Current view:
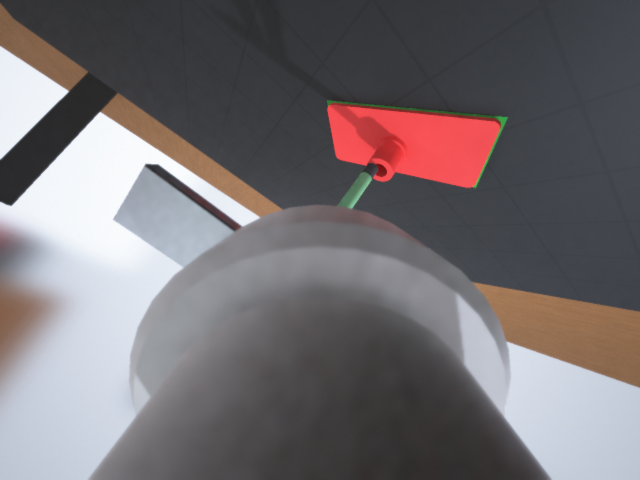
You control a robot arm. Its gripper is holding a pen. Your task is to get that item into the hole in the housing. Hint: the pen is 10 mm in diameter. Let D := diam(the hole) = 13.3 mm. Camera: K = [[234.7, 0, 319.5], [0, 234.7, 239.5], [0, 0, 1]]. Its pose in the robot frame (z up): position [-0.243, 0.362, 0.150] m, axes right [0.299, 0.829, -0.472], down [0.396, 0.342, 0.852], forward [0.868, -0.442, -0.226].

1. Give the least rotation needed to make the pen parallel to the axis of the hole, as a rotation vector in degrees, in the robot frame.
[-1, 1, 0]
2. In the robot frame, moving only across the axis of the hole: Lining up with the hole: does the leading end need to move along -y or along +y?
+y
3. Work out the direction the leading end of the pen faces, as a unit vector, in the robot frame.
[0.20, 0.01, -0.98]
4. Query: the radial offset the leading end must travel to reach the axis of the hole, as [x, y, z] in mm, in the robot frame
[2.1, 5.4, 0.4]
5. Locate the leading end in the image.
(372, 167)
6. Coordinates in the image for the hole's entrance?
(379, 170)
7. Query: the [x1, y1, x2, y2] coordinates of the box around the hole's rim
[371, 163, 387, 176]
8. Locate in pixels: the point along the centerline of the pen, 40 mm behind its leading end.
(349, 200)
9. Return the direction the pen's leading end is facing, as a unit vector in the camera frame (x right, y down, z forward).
[0.53, -0.75, 0.39]
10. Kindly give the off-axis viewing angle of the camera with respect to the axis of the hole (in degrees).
46.7°
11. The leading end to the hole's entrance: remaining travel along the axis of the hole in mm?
0.2 mm
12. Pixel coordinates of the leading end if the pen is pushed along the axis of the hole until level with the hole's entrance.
(373, 166)
